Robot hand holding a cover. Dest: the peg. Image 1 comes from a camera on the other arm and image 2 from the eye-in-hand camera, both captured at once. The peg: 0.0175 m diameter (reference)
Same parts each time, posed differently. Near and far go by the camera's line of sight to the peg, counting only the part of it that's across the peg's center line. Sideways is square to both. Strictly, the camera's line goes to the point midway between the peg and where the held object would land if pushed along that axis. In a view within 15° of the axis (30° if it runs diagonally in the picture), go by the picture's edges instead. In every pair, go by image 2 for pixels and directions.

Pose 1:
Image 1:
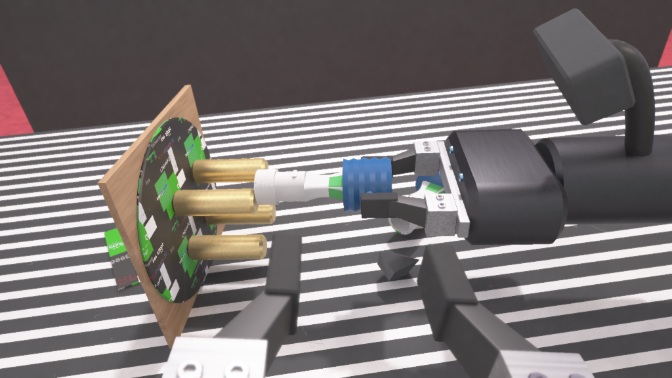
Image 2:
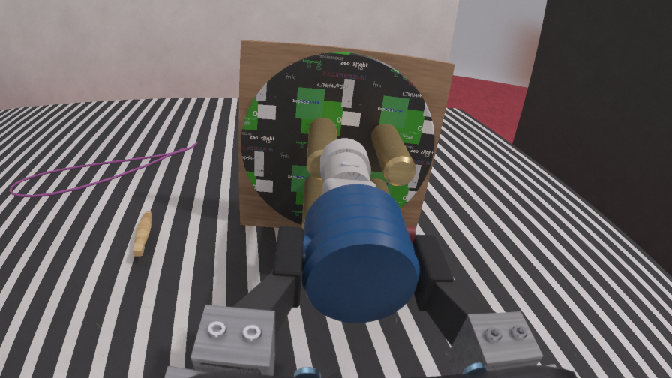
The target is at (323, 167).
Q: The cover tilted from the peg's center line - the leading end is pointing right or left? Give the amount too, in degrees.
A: 0.0°
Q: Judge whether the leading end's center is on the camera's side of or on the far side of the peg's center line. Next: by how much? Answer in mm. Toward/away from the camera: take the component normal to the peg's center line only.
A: camera's side, 3 mm
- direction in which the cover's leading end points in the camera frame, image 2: [-0.04, -0.49, 0.87]

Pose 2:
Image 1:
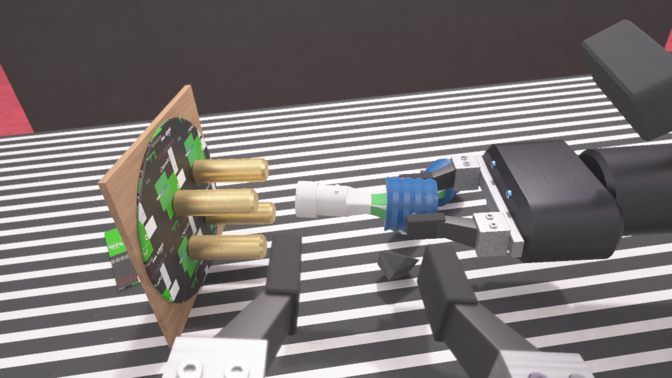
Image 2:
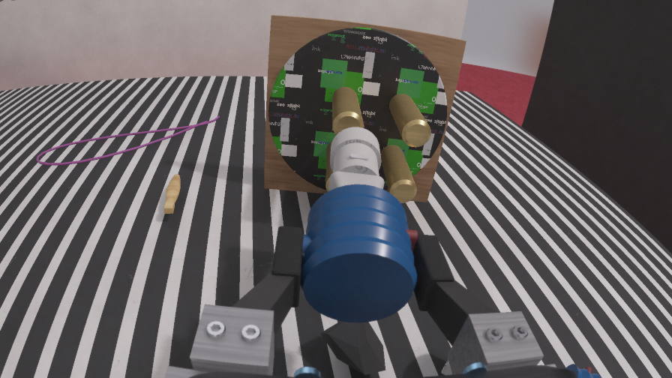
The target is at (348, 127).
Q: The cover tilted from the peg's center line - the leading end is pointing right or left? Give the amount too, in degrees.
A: right, 3.1°
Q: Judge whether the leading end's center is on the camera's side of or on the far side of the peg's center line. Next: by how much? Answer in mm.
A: 0 mm
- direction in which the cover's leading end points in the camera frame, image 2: [0.03, -0.57, 0.82]

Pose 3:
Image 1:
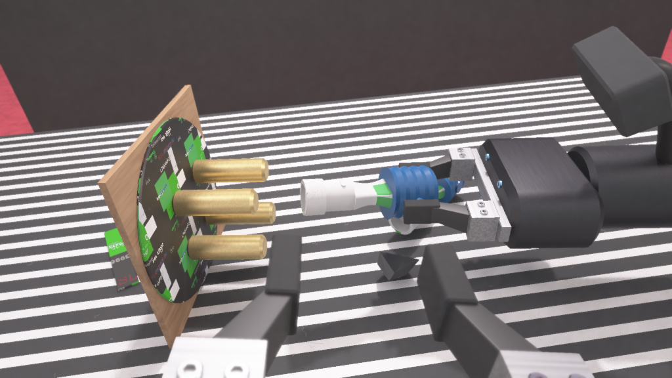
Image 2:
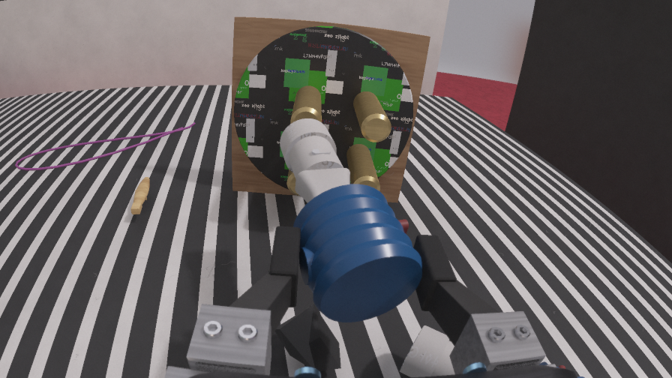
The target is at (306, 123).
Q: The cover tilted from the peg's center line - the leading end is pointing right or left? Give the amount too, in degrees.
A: left, 16.0°
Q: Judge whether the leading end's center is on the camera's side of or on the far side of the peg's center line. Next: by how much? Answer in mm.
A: camera's side, 2 mm
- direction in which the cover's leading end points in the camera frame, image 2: [-0.30, -0.62, 0.73]

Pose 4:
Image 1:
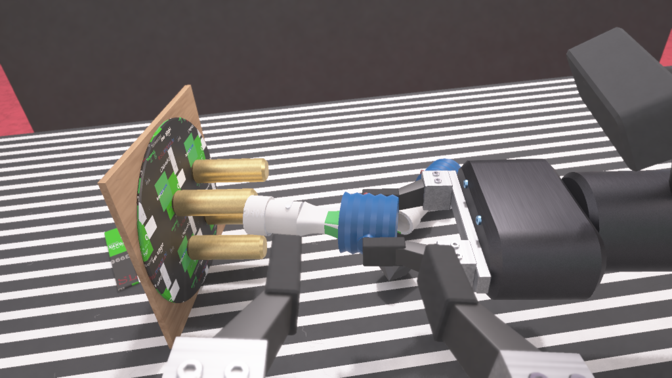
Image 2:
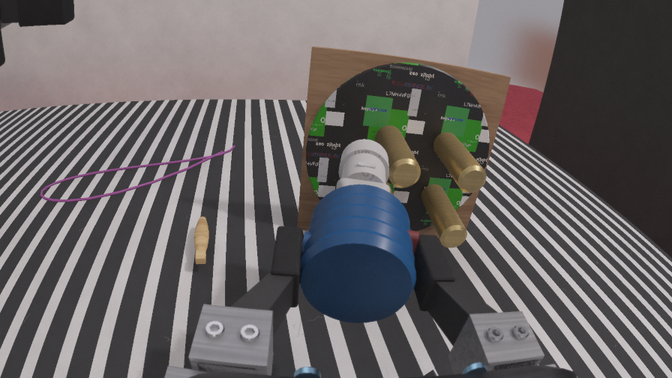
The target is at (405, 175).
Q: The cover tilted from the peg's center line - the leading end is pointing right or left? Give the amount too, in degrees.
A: right, 7.3°
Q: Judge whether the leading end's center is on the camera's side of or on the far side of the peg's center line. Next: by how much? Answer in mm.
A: camera's side, 17 mm
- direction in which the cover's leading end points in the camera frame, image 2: [0.09, -0.49, 0.87]
